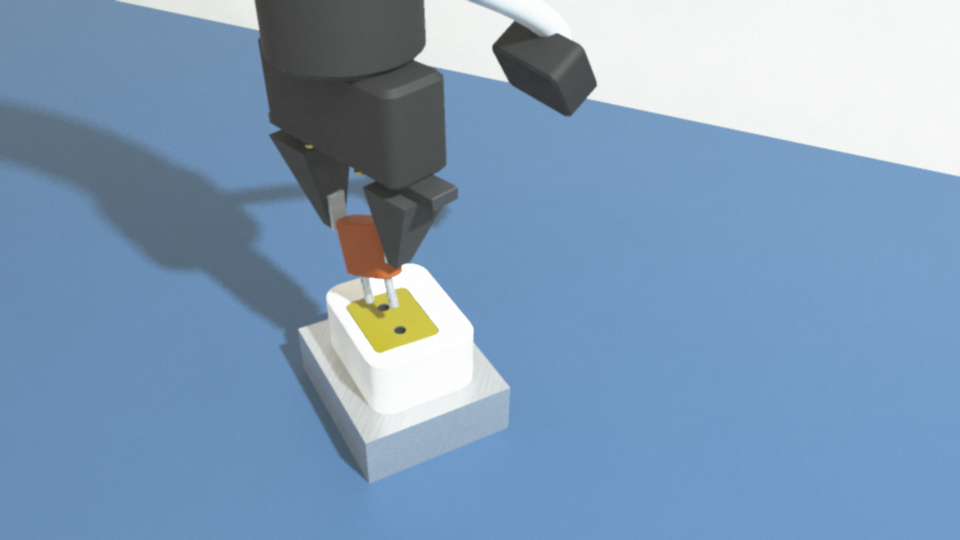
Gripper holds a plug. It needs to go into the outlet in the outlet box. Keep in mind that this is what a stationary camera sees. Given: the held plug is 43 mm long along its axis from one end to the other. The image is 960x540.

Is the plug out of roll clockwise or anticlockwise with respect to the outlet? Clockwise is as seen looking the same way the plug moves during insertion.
anticlockwise
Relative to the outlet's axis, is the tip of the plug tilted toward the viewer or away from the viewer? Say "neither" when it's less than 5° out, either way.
toward
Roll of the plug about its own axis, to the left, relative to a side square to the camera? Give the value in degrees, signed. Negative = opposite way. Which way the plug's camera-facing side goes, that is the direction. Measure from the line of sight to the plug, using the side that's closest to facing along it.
-33
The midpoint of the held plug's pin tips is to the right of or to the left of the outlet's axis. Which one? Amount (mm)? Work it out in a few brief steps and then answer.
Tip at (382, 305), outlet at (391, 318)
Gap along the axis ≈ 8.8 mm
Pushed straight in, it lands at (383, 319)
Its miss has a component of 8.5 px to the left
Scale that way ≈ 2.09 px/mm
Offset = 8.5 / 2.09 = 4.1 mm
Final answer: 4.1 mm left
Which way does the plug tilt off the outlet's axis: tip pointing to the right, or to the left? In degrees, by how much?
9° right
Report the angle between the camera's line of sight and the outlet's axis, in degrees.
50
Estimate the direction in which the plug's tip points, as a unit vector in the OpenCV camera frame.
[0.19, 0.94, 0.28]
